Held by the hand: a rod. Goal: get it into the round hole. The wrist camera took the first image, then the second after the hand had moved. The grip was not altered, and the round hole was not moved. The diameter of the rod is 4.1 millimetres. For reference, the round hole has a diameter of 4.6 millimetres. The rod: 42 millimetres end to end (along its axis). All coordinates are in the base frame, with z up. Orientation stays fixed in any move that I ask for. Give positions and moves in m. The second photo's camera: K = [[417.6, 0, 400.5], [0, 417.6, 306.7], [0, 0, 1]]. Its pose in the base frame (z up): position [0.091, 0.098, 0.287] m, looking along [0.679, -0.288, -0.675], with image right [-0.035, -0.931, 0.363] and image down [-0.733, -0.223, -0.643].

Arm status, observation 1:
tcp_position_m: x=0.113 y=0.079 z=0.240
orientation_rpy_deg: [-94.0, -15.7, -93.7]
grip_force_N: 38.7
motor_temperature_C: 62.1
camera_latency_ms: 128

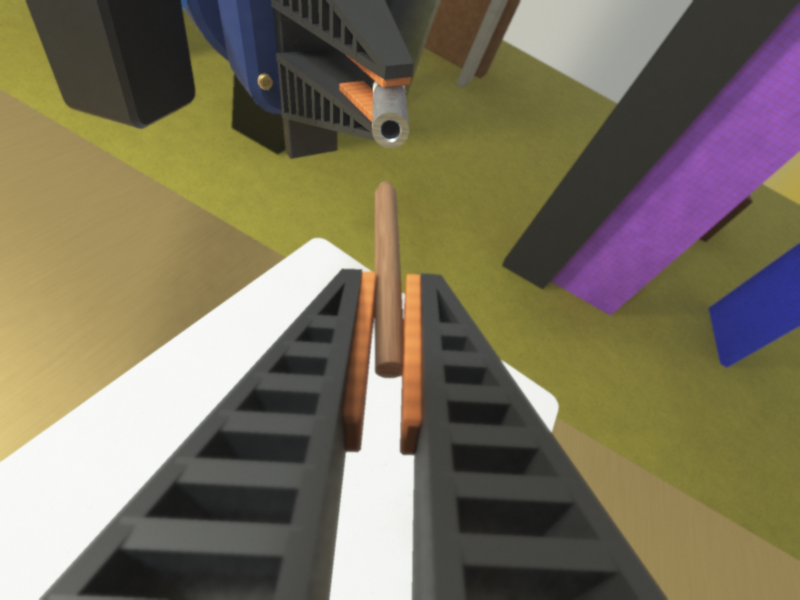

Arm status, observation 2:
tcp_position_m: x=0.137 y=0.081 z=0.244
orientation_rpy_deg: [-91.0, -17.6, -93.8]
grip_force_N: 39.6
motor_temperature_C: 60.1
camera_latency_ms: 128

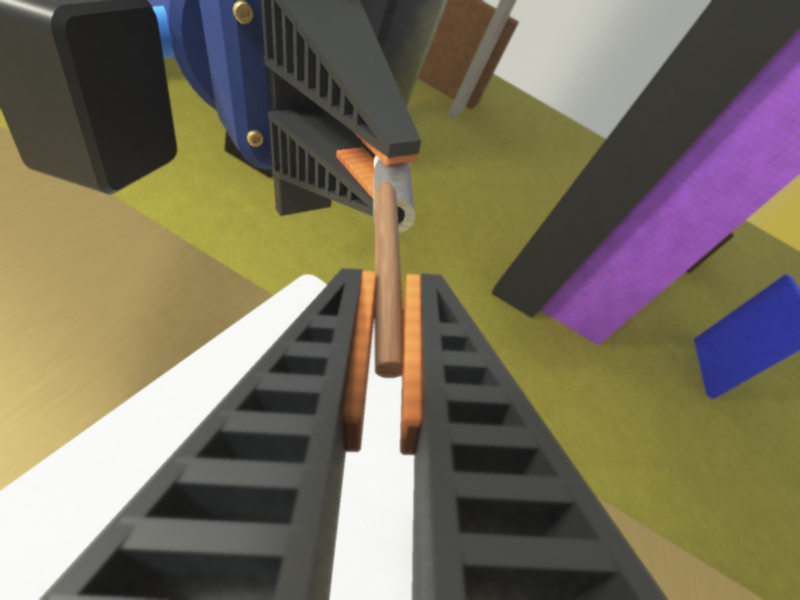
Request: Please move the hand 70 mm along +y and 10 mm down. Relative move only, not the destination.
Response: x=0.000 y=0.070 z=-0.010
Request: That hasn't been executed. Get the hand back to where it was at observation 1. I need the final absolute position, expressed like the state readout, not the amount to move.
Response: x=0.113 y=0.079 z=0.240
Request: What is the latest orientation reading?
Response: [-91.0, -17.6, -93.8]
